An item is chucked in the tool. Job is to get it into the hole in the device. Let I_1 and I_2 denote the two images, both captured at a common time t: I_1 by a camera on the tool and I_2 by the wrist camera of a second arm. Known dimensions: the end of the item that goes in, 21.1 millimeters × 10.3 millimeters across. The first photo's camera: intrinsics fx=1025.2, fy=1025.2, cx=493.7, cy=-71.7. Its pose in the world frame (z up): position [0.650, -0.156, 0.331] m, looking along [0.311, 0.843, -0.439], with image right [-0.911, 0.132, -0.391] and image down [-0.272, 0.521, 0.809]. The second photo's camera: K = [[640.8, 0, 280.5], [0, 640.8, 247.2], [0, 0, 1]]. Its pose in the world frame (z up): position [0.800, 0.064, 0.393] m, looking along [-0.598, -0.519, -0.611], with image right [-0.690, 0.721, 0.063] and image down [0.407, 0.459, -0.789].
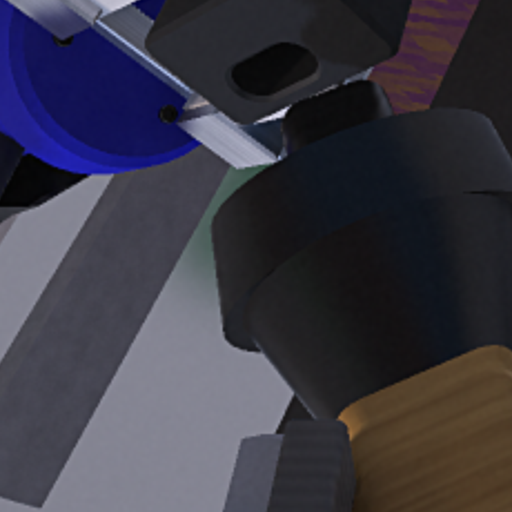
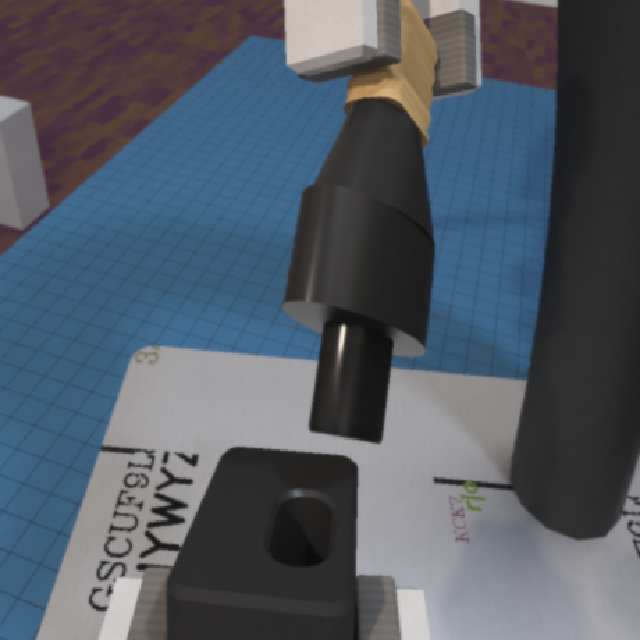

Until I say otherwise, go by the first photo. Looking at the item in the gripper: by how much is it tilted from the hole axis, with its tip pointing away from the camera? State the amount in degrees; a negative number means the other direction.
22
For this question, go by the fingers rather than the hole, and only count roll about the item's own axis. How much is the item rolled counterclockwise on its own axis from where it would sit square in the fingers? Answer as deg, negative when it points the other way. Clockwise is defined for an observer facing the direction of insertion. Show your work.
Across its tip, its midline runs from (284, 129) to (382, 92)
Square in the fingers, that would run from (282, 121) to (383, 99)
So it's rolled about 10° counterclockwise
Answer: 10
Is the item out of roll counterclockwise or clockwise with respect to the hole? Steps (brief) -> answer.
Across its tip, its midline runs from (284, 129) to (382, 92)
Matched to the hole, that would run from (296, 144) to (371, 76)
So it's rolled about 27° clockwise
Answer: clockwise
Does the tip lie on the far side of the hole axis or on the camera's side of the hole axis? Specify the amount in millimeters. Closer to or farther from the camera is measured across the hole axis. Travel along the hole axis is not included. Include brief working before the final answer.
The first photo: tip at (333, 110), hole at (272, 73)
The second photo: tip at (345, 438), hole at (302, 524)
Let g be the gap along the axis, d the offset away from the first photo's camera, and s the offset to the right in the first photo
s ≈ 13.7 mm
In the first photo it looks 2.7 mm out along the axis: 0.77 g + 0.63 d - 0.03 s = 2.7
In the second photo it looks 16.3 mm out along the axis: 0.82 g - 0.5 d + 0.27 s = 16.3
Solving: g = 10.5 mm, d = -7.9 mm
Answer: camera's side, 7.9 mm
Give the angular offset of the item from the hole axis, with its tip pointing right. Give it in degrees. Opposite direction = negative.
-19
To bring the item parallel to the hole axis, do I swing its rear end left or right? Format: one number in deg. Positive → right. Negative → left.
-19
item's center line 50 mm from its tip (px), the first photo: (394, 297)
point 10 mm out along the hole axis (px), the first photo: (257, 111)
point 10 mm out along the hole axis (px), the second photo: (303, 474)
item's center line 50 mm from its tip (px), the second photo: (376, 207)
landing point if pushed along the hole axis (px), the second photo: (343, 485)
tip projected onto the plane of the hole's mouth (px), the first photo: (346, 70)
